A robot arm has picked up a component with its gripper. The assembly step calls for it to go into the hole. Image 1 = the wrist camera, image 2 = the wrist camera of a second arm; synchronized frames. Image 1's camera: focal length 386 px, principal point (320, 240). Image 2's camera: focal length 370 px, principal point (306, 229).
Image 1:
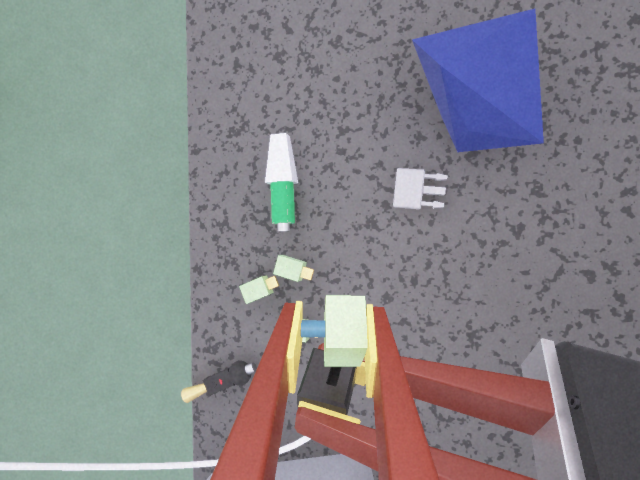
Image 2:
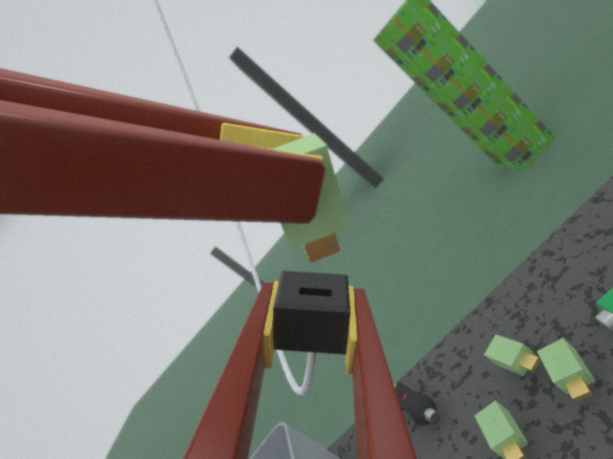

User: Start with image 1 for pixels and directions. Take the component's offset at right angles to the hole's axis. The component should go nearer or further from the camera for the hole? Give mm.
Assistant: Nearer, 1.5 mm.

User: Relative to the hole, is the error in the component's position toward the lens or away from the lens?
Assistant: Away from the lens

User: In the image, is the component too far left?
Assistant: No

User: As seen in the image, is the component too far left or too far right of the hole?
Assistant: Too far right

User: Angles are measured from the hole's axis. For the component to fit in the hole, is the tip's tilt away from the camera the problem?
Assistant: Yes

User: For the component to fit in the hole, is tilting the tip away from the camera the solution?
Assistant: No

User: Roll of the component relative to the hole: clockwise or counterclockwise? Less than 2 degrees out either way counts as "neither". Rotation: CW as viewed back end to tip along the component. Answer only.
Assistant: Counterclockwise

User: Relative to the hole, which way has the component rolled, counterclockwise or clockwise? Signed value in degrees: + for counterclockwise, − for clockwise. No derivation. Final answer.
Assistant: 16
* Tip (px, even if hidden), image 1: (340, 349)
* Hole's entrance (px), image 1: (334, 373)
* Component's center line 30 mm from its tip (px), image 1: (345, 322)
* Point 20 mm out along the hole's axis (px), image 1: (336, 342)
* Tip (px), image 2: (324, 254)
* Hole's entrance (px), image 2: (315, 291)
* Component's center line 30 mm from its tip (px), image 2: (290, 156)
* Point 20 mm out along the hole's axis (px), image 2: (319, 232)
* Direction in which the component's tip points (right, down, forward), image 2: [0.29, 0.82, 0.49]
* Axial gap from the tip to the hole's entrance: 13.7 mm
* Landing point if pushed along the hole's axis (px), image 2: (321, 294)
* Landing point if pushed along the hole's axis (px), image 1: (338, 370)

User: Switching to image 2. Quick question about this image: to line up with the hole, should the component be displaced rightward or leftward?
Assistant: It should be displaced leftward.

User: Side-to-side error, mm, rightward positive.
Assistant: 1.7 mm
